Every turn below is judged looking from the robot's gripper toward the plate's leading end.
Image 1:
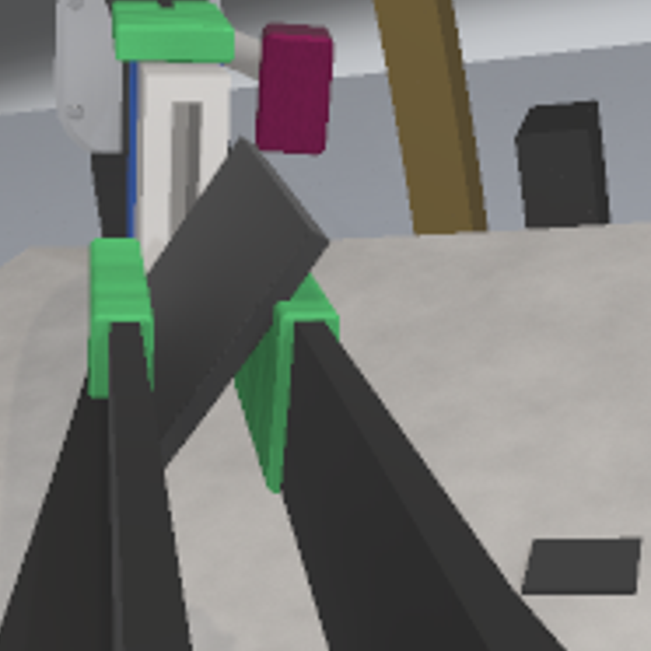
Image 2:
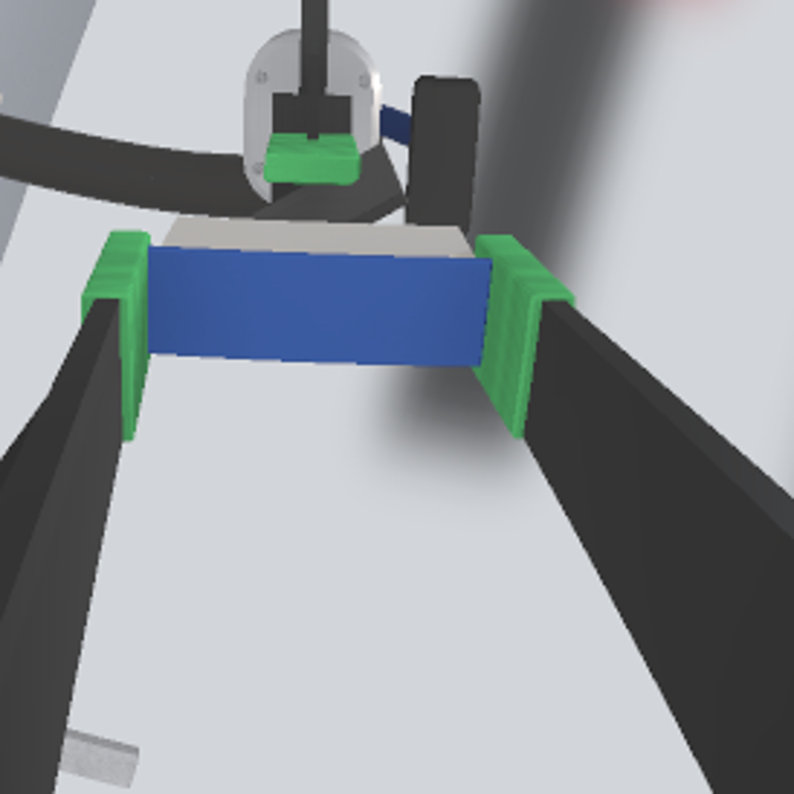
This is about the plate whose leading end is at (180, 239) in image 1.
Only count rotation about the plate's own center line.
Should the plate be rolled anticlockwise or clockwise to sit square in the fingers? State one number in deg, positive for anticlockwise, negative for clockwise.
32

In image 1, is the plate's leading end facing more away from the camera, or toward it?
Away

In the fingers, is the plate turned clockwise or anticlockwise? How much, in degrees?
32° clockwise
